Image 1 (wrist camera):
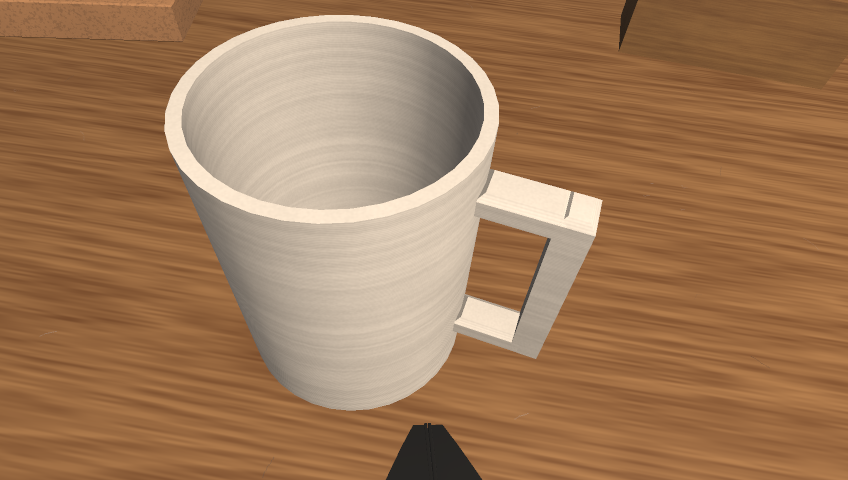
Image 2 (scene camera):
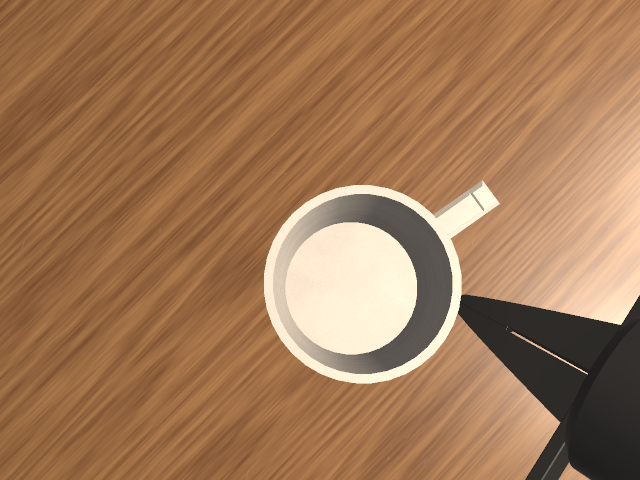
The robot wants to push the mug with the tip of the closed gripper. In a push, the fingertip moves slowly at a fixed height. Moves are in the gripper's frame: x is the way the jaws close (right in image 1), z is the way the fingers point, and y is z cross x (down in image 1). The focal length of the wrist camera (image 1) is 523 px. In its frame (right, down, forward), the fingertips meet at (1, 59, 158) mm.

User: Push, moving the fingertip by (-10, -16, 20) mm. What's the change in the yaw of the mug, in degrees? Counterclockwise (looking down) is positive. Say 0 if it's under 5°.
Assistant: 0
